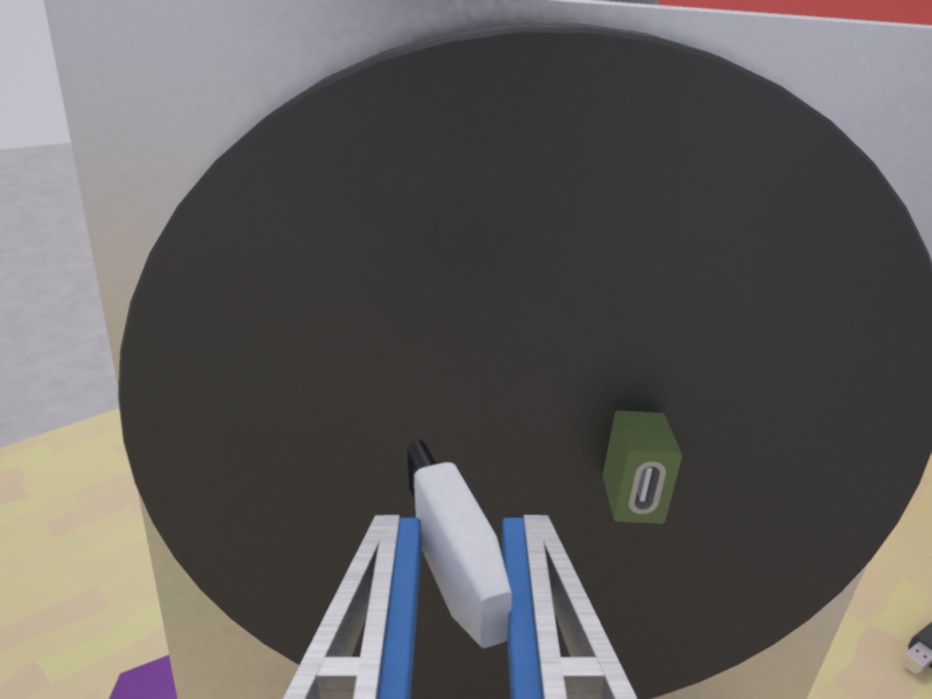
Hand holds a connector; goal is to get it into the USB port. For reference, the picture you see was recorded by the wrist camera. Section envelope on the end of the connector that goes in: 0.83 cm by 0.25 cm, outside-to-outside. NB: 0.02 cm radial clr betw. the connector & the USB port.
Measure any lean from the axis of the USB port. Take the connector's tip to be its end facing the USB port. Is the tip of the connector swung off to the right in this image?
No.

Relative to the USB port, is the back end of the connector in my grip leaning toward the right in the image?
Yes

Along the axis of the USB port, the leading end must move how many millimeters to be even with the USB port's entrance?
16.1 mm

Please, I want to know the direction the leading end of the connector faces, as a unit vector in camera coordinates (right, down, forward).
[-0.36, -0.46, 0.81]

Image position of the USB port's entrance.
[647, 488]

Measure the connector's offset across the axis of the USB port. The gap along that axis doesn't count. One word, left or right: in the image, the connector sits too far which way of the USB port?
left

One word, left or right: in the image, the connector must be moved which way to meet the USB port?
right

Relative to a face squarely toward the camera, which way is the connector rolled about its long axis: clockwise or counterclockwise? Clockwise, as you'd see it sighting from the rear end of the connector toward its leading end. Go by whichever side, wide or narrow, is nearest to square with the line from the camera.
Clockwise

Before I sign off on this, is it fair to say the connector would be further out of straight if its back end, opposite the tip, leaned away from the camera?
Yes

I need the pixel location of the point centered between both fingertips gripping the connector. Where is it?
[461, 530]

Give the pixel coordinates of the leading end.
[416, 465]

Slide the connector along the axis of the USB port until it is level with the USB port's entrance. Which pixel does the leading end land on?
[423, 397]

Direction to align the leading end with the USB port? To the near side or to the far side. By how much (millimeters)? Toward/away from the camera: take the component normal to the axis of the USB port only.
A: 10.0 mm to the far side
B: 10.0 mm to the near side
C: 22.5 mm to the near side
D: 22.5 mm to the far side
D

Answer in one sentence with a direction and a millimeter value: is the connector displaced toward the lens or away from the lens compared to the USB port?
It is displaced 22.5 mm toward the lens.

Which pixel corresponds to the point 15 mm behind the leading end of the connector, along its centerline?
[457, 545]
